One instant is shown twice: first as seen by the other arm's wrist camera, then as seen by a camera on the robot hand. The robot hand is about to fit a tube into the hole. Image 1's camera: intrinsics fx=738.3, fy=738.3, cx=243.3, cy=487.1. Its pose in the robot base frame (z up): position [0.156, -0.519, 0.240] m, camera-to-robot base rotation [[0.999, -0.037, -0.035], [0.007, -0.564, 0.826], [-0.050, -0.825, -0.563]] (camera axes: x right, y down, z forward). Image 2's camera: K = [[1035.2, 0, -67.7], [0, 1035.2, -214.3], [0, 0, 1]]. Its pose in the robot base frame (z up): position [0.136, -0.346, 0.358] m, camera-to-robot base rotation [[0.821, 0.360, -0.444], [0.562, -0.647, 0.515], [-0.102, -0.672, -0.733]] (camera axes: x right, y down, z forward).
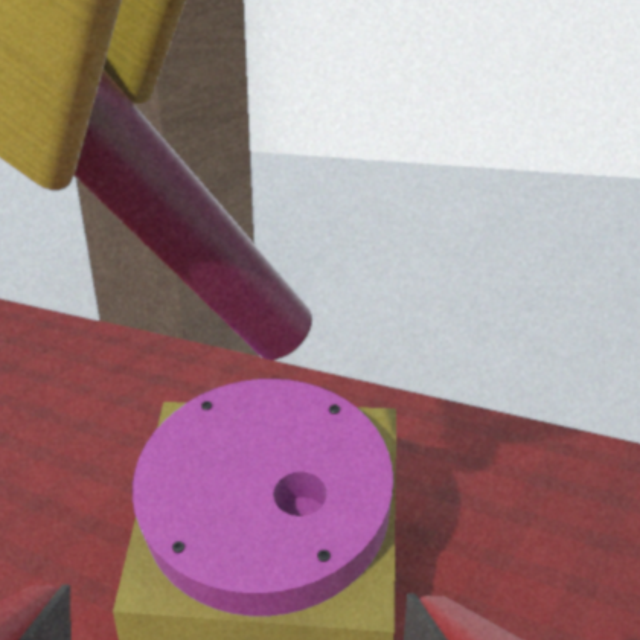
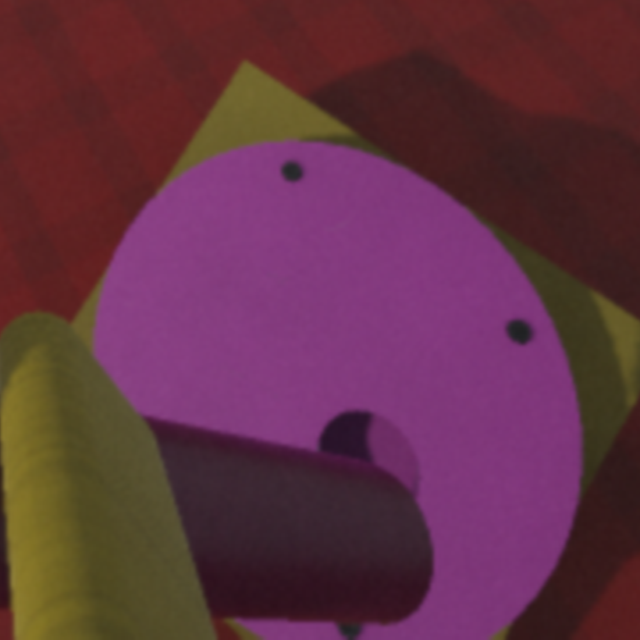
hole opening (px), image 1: [299, 493]
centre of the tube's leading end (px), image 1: [283, 330]
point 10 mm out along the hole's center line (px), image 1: [298, 479]
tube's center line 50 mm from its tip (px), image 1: [184, 226]
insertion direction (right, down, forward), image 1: [0.10, 0.56, 0.82]
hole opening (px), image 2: [367, 465]
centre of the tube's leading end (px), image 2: [366, 539]
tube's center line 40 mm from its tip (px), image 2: [222, 521]
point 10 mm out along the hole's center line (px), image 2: [368, 471]
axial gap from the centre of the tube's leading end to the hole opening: 91 mm
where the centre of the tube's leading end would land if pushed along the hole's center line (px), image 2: [360, 460]
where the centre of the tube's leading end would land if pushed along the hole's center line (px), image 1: [295, 493]
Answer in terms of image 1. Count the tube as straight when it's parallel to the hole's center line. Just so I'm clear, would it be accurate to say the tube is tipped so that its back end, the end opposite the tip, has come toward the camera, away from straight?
Yes
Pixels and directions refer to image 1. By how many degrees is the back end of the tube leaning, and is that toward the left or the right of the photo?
28°, toward the left.
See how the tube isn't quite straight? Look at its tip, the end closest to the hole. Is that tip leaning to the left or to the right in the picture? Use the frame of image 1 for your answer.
Right
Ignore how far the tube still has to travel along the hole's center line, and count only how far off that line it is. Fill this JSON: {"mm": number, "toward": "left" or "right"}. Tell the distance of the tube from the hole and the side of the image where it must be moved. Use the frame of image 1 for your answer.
{"mm": 2, "toward": "right"}
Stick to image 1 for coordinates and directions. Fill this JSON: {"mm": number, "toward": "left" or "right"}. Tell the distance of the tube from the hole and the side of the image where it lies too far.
{"mm": 2, "toward": "left"}
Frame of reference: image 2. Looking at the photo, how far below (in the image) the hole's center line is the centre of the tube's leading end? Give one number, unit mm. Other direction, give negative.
-1
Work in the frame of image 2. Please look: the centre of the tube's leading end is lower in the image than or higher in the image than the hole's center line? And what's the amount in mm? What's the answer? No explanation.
higher, 1 mm
